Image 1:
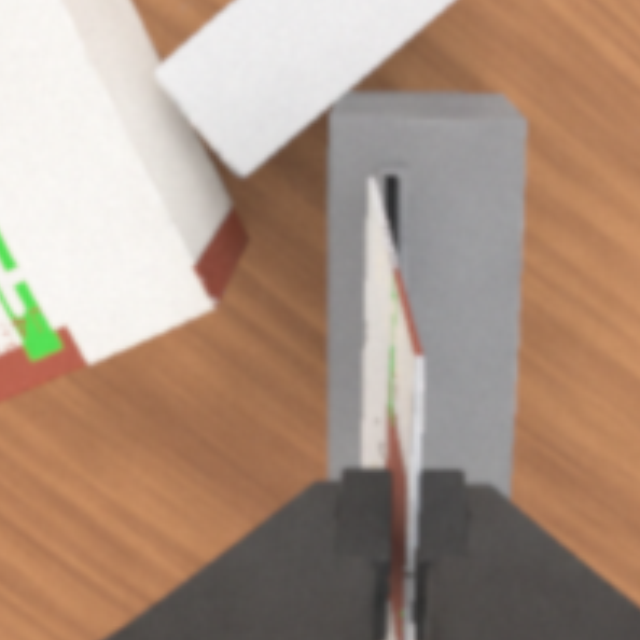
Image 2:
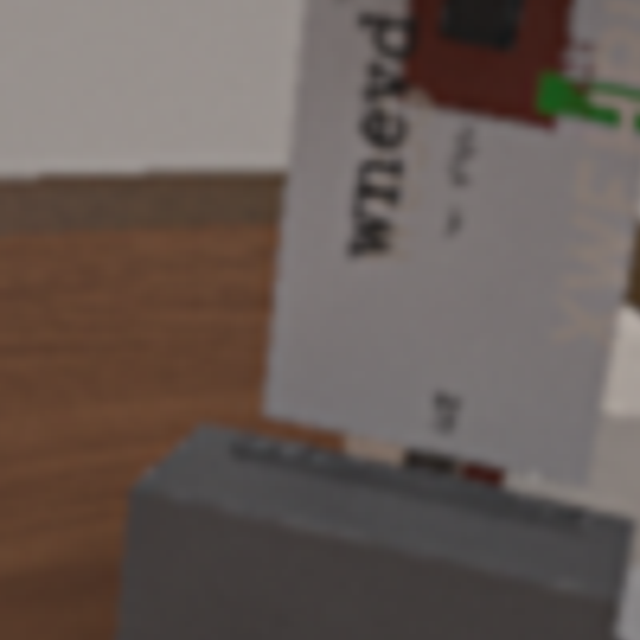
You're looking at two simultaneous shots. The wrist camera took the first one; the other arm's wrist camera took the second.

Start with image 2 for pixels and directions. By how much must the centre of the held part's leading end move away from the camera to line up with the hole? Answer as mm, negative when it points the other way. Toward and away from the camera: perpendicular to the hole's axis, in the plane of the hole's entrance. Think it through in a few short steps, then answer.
Image 2: tip at x=423, y=449, hole at x=410, y=471
Image 1: tip at x=367, y=329, hole at x=390, y=329
Let g be the gap along the axis, d the offset away from image 2's camera, and s the offset to the right in image 2
s ≈ 1.4 mm
In image 2 it looks 3.9 mm out along the axis: 0.94 g + 0.34 d = 3.9
In image 1 it looks -3.9 mm across the axis (right is positive): -0.99 d - 0.12 s = -3.9
Solving: g = 2.8 mm, d = 3.8 mm
So: -3.8

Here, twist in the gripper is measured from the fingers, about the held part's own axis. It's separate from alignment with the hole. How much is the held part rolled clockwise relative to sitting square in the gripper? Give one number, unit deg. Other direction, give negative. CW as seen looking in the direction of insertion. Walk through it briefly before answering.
Across its tip, its midline runs from x=272, y=416 to x=577, y=484
Square in the fingers, that would run from x=271, y=417 to x=578, y=484
So it's rolled about 1° clockwise
So: +1

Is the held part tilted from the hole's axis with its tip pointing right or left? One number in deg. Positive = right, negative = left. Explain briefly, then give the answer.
Tip at x=423, y=449
50 mm back along its center line: x=466, y=147
If it were straight, that would be at x=469, y=144
The difference has a component of 3.2 px left
At about 6.66 px/mm, that's 3.2 / 6.66 = 0.5 mm
Its rear end leans asin(0.5 / 50) = 1° that way, so its tip points right
So: +1

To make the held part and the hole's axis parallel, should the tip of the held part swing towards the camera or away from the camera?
Towards

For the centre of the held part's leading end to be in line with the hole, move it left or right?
Left

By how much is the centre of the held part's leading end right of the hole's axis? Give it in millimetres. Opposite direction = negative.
+1.4
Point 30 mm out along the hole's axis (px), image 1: x=390, y=393
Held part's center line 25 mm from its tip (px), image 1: x=375, y=382
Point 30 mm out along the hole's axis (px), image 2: x=438, y=291
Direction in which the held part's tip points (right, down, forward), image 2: [-0.07, 0.85, 0.52]
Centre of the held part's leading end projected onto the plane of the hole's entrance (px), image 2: x=420, y=465
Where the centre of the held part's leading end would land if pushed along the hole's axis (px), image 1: x=367, y=324

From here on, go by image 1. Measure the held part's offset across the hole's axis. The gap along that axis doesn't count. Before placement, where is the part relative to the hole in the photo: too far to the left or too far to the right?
It's too far to the left.

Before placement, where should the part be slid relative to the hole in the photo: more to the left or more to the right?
It should be slid more to the right.
